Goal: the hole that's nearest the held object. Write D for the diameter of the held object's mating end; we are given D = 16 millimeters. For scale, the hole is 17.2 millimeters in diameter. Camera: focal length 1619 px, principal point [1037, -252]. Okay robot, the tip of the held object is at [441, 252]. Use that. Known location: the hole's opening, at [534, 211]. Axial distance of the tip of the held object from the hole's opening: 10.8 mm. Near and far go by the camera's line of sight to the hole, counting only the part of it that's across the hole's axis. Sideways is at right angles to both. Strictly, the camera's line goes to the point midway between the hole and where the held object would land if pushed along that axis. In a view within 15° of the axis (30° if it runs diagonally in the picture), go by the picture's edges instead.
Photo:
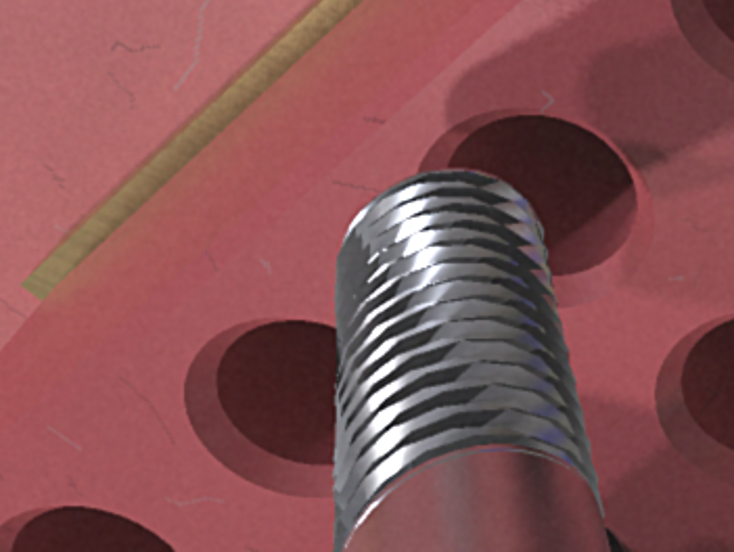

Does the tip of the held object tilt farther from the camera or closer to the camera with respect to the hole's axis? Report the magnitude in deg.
15° farther
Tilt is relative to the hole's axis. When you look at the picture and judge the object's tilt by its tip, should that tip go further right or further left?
The tip should go further right.
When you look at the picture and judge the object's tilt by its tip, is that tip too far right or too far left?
The tip is too far left.
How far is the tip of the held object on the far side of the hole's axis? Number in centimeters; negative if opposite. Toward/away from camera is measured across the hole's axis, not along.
-0.17
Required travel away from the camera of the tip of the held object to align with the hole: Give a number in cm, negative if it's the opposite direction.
0.17
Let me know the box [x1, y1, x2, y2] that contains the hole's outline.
[436, 128, 631, 290]
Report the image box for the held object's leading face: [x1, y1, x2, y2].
[344, 170, 534, 332]
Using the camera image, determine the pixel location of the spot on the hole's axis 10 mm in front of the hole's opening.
[498, 286]
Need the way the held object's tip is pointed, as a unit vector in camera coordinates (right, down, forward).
[-0.38, -0.25, 0.89]
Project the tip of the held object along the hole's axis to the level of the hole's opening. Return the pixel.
[484, 172]
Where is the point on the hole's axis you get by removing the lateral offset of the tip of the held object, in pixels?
[495, 293]
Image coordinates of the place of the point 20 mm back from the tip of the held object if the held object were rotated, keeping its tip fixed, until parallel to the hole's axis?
[341, 438]
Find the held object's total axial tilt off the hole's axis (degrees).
23
